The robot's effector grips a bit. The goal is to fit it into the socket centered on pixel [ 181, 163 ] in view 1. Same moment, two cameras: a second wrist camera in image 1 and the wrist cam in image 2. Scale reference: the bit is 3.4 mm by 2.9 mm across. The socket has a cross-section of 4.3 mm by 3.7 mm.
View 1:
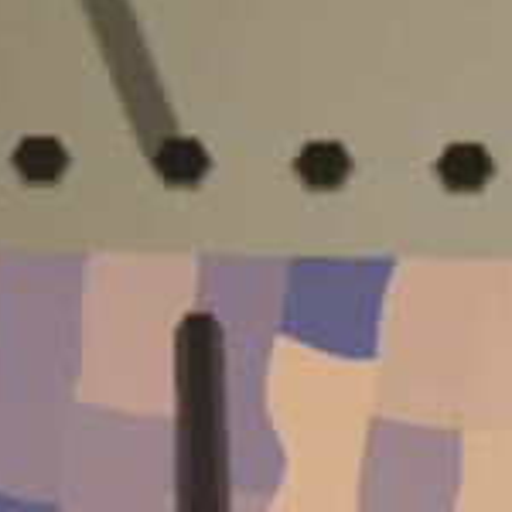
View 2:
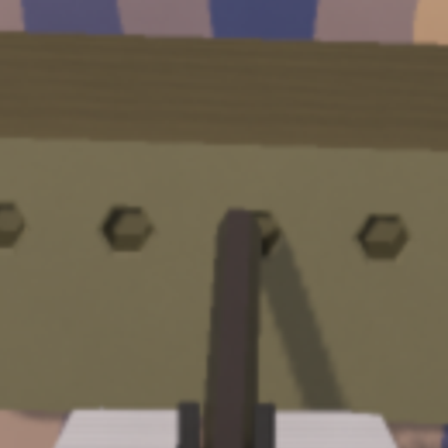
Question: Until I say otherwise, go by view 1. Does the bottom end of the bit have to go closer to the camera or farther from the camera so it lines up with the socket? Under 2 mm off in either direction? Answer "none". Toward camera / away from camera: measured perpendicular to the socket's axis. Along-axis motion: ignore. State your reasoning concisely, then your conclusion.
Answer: View 1: tip at [198, 328], socket at [181, 163]
View 2: tip at [239, 226], socket at [254, 235]
Let g be the gap along the axis, d the offset away from view 1's camera, and s the offset to the right in view 1
s ≈ 1.4 mm
In view 1 it looks 11.1 mm out along the axis: 0.51 g + 0.86 d - 0.01 s = 11.1
In view 2 it looks -0.7 mm out along the axis: 0.38 g - 0.92 d - 0.04 s = -0.7
Solving: g = 12.1 mm, d = 5.7 mm
Answer: closer
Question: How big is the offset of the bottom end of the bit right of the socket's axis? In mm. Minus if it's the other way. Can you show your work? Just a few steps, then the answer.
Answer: Tip at [198, 328], socket at [181, 163]
Gap along the axis ≈ 12.1 mm
Pushed straight in, it lands at [199, 231]
Its miss has a component of 19.5 px right
Scale that way ≈ 13.6 px/mm
Offset = 19.5 / 13.6 = 1.4 mm
Answer: 1.4
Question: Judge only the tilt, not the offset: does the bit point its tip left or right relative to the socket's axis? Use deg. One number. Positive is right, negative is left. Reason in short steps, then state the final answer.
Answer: Tip at [198, 328]
10 mm back along its center line: [201, 420]
If it were straight, that would be at [198, 420]
The difference has a component of 3.2 px right
At about 15.43 px/mm, that's 3.2 / 15.43 = 0.2 mm
Its back end leans asin(0.2 / 10) = 1° that way, so its tip points left
Answer: -1
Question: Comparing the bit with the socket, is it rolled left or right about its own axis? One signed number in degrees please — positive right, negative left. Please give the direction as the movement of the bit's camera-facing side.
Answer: -1
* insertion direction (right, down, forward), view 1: [0.00, -0.33, 0.95]
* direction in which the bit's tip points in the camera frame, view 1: [-0.02, -0.33, 0.95]
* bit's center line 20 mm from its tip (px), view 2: [233, 343]
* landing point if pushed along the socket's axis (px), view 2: [238, 168]
